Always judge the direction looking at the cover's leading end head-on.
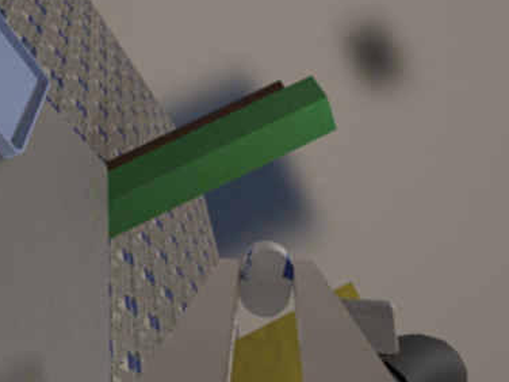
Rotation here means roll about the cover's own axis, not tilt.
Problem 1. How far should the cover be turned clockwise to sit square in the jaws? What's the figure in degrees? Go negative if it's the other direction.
16
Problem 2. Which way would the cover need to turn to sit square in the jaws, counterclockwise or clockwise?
Clockwise
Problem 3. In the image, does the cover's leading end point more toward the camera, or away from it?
Away
